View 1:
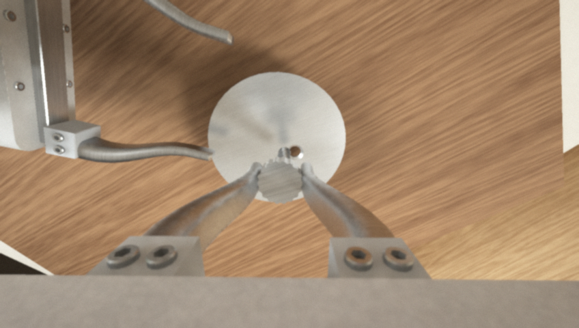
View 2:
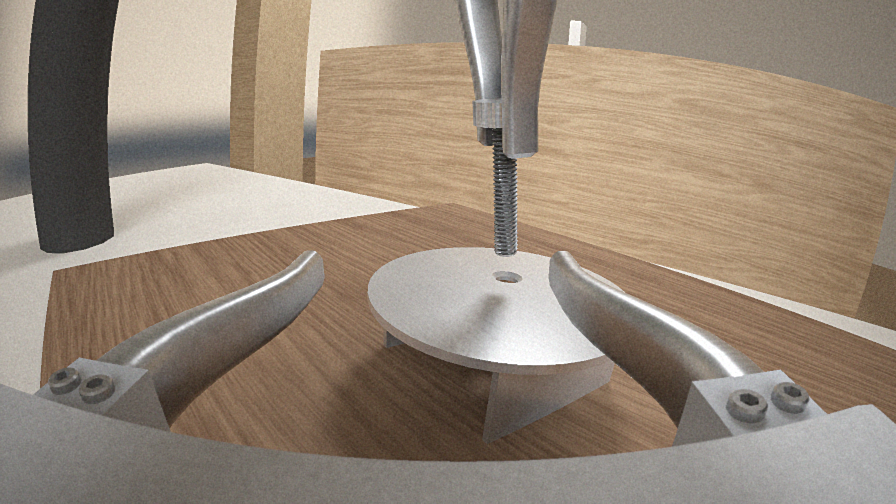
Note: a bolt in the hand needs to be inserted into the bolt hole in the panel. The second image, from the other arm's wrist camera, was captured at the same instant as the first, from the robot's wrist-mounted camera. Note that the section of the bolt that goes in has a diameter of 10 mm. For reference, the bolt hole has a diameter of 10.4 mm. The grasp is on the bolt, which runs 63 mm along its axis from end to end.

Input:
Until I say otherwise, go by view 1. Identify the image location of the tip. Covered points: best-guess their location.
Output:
(284, 152)
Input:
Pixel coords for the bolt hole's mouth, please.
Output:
(295, 152)
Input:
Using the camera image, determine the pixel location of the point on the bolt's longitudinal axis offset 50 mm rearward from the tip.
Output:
(281, 174)
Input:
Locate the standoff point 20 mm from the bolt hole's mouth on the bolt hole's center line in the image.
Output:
(296, 162)
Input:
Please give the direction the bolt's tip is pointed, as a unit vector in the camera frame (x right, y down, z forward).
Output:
[0.02, -0.30, 0.95]
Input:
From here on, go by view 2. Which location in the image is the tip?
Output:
(505, 252)
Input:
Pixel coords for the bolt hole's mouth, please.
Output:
(507, 276)
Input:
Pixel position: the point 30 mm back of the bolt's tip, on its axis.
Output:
(505, 183)
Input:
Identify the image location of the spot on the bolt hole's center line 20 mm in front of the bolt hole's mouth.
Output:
(512, 234)
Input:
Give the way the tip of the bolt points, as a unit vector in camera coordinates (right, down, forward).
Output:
[0.05, 0.91, 0.41]
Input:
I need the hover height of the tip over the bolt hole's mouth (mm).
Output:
15.0 mm
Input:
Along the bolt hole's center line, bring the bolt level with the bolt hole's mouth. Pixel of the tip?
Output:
(501, 285)
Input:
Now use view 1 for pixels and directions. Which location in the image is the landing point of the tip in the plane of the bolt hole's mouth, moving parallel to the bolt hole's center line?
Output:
(284, 145)
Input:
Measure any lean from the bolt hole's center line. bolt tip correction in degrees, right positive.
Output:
-2.3
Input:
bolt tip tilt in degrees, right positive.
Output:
2.3
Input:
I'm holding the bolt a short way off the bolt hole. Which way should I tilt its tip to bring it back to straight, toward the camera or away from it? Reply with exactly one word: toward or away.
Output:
toward
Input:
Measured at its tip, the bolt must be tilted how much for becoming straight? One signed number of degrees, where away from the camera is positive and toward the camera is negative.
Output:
-8.7°
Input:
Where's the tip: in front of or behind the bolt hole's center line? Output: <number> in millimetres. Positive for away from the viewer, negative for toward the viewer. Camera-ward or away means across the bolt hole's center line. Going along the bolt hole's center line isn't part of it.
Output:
-7.2
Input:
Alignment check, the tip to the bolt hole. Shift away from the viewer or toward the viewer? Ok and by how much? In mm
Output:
Away, 7.2 mm
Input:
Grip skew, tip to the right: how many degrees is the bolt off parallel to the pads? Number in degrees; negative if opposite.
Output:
0.0
